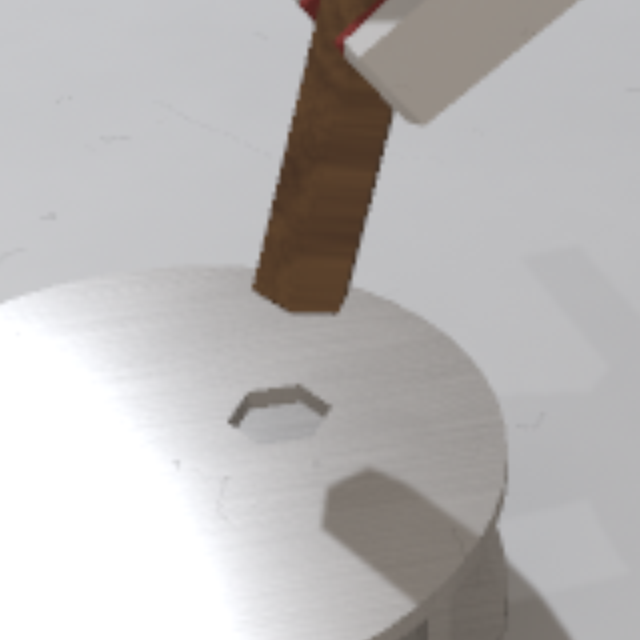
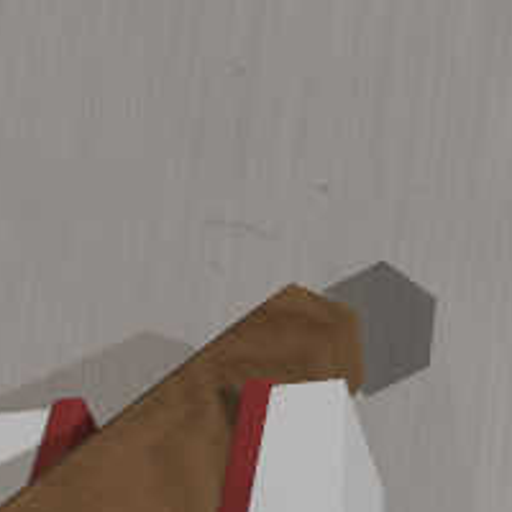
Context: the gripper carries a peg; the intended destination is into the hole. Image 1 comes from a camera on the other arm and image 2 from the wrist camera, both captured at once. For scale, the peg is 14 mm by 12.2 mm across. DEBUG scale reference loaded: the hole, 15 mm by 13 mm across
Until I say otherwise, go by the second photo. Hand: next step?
Tilt the peg's rear end 16° up in the image and 8° farther from the camera, pivoting on its tip. Roll it 9° clockwise, as seen from its rear end. Move the peg 4 mm up in the image and 1 mm closer to the camera. Then slide it straight in.
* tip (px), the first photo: x=299, y=295
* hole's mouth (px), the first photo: x=279, y=414
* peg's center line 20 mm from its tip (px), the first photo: x=332, y=163
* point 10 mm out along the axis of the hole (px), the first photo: x=275, y=356
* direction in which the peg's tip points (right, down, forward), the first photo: [-0.26, 0.91, 0.33]
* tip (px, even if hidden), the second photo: x=301, y=351
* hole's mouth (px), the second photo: x=375, y=328
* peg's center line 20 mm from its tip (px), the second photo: x=244, y=405
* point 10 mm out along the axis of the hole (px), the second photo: x=349, y=321
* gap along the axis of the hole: 21 mm
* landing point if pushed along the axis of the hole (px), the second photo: x=358, y=362
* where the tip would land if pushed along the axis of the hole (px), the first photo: x=307, y=416
